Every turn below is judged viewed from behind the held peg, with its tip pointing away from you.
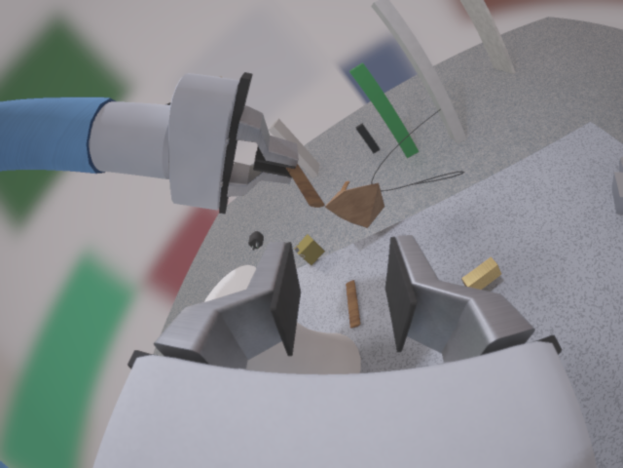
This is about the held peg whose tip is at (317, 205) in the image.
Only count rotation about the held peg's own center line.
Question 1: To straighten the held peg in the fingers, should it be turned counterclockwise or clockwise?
clockwise
